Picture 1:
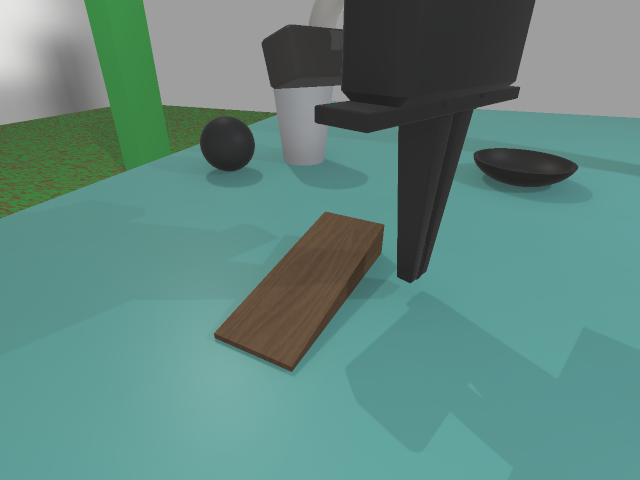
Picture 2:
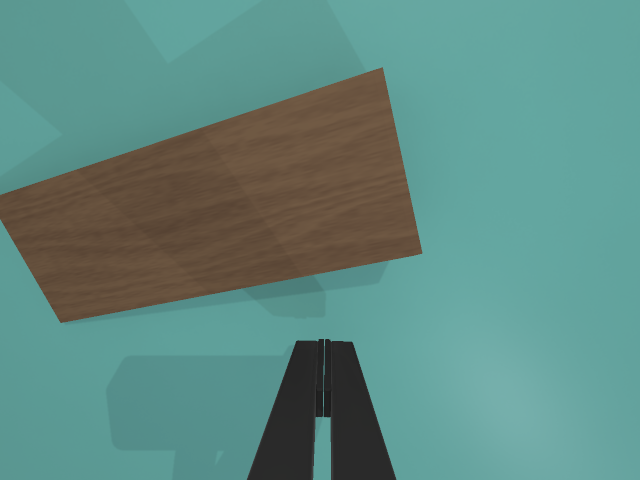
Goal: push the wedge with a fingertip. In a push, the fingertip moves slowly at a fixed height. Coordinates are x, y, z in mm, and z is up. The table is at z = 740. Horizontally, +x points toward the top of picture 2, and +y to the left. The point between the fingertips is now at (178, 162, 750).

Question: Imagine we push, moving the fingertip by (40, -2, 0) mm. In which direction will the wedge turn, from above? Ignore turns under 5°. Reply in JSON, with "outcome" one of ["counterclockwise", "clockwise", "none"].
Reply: {"outcome": "counterclockwise"}

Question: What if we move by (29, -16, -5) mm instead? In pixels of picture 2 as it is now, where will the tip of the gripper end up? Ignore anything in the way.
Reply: (379, 254)

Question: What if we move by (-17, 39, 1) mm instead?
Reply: (202, 398)

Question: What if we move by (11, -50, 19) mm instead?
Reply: (531, 361)
